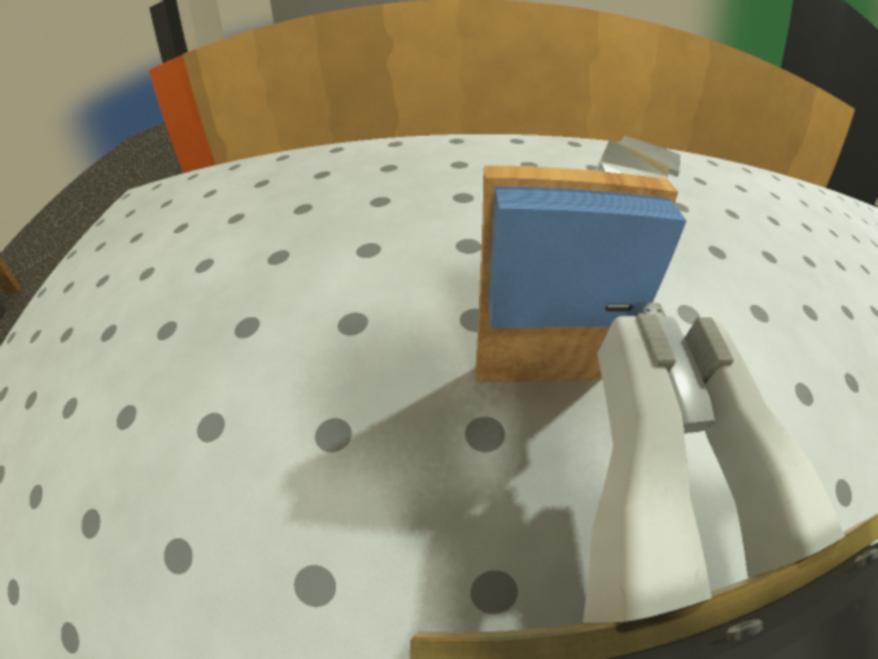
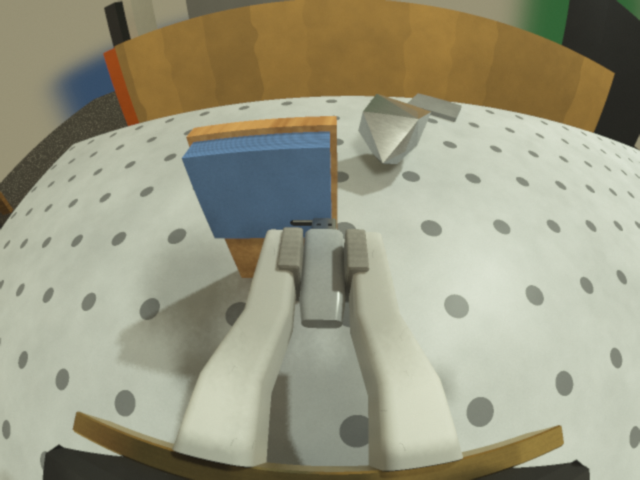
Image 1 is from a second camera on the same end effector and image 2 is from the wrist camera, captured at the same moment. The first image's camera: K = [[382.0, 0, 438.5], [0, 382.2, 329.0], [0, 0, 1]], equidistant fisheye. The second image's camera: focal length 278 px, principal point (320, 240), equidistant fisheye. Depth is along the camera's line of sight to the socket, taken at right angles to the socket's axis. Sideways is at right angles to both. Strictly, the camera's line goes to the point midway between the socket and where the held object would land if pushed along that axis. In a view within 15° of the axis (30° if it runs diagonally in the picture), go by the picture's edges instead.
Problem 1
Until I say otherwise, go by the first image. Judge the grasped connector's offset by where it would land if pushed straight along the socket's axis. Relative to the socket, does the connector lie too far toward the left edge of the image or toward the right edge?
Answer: It lies too far toward the right edge.
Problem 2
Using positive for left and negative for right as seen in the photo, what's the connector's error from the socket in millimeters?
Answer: -8 mm
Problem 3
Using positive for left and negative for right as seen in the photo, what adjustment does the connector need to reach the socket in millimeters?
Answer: +8 mm
